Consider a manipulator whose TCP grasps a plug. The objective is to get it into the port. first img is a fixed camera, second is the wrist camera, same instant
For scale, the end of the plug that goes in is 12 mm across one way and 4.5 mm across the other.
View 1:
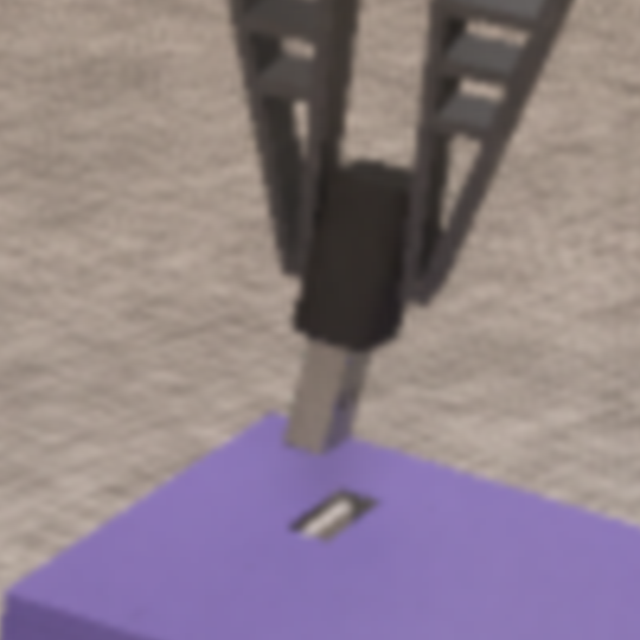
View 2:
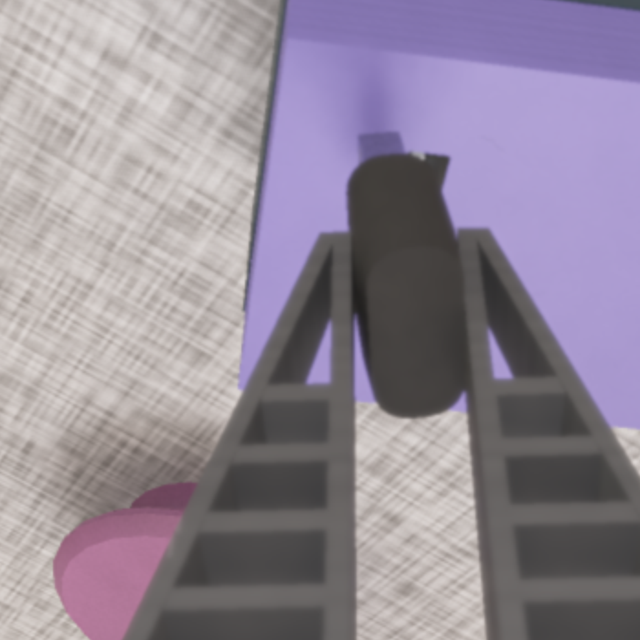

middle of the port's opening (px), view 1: (334, 514)
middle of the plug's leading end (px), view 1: (315, 442)
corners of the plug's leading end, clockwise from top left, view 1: (280, 444), (308, 428), (349, 441), (322, 457)
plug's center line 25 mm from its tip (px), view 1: (376, 213)
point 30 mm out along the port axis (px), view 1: (361, 245)
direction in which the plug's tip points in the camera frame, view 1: [-0.30, 0.92, 0.26]
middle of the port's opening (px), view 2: (418, 195)
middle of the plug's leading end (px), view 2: (380, 183)
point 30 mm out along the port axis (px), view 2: (431, 406)
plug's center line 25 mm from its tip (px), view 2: (410, 309)
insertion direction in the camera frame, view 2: [0.00, -0.65, 0.76]
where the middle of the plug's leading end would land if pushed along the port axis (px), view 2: (379, 154)
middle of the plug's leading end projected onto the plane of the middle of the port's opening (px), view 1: (311, 483)
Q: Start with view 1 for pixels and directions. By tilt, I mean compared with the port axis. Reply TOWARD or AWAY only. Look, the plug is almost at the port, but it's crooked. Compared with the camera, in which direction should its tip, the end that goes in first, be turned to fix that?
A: AWAY
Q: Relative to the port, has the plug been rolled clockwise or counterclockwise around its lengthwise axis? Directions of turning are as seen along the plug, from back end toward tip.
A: counterclockwise
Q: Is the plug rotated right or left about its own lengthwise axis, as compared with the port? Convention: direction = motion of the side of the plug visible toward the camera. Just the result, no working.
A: right
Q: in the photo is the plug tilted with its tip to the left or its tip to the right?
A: left
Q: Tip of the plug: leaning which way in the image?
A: Left
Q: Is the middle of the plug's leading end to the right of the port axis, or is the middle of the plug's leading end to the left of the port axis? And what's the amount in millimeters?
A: left, 2.6 mm
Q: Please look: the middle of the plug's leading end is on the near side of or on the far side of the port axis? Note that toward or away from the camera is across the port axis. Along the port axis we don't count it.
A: far side
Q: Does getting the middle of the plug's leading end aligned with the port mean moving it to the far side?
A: no
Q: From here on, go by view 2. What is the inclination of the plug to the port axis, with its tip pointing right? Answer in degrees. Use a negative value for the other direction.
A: -6
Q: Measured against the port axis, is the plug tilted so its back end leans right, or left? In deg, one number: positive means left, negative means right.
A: -6
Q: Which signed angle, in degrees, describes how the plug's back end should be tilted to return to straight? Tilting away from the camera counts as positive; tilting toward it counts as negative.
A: +14°
